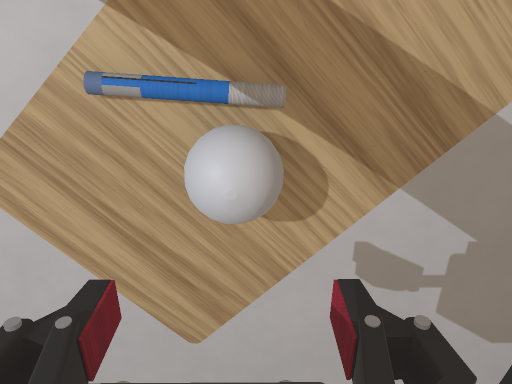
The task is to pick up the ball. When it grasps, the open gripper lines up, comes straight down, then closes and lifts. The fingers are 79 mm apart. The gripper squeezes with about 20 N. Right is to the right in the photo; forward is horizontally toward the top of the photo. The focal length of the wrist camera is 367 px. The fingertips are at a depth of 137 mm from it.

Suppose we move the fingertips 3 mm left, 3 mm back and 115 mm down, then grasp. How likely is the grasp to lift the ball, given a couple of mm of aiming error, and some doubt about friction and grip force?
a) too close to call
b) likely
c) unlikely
a

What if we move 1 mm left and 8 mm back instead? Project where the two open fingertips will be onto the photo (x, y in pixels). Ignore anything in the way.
[118, 315] and [326, 314]

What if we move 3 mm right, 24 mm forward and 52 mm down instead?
[154, 186] and [320, 186]
